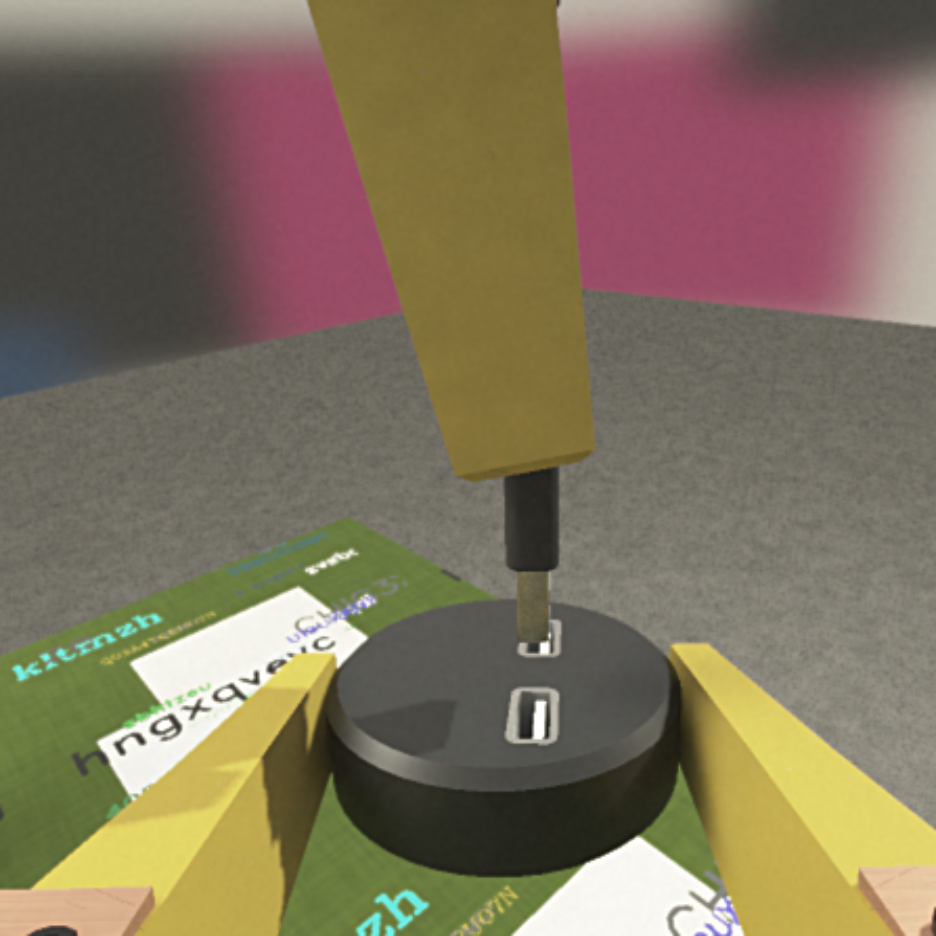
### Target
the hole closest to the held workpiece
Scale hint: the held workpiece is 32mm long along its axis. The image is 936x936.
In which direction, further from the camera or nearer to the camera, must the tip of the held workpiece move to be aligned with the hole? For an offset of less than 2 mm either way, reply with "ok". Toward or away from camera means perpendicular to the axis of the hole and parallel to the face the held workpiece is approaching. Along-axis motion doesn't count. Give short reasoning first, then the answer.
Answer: Tip at (534,625), hole at (533,714)
Gap along the axis ≈ 12.1 mm
Pushed straight in, it lands at (535,695)
Its miss has a component of 18.3 px further from the camera
Scale that way ≈ 3.55 px/mm
Offset = 18.3 / 3.55 = 5.2 mm
So: Nearer

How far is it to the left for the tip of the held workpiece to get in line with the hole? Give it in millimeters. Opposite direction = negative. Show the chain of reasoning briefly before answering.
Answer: Tip at (534,625), hole at (533,714)
Gap along the axis ≈ 12.1 mm
Pushed straight in, it lands at (535,695)
Its miss has a component of 2.7 px to the right
Scale that way ≈ 6.47 px/mm
Offset = 2.7 / 6.47 = 0.4 mm
So: 0.4

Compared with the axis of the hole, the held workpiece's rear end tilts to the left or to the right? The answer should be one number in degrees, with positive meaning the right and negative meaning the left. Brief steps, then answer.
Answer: Tip at (534,625)
20 mm back along its center line: (533,500)
If it were straight, that would be at (532,500)
The difference has a component of 0.6 px to the right
At about 6.83 px/mm, that's 0.6 / 6.83 = 0.1 mm
Its rear end leans asin(0.1 / 20) = 0° that way
So: 0

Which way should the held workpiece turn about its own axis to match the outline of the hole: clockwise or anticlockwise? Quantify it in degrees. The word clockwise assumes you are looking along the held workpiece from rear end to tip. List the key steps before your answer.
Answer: Across its tip, its midline runs from (520,625) to (549,625)
Matched to the hole, that would run from (520,625) to (549,626)
So it's rolled about 1° anticlockwise
So: Clockwise, 1°

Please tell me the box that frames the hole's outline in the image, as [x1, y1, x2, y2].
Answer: [512, 691, 551, 739]

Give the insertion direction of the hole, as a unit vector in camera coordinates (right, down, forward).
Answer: [0.02, 0.96, 0.26]

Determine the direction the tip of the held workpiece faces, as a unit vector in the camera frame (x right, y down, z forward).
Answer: [0.02, 0.97, 0.26]

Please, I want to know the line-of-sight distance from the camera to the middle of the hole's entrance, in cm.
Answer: 11.5 cm
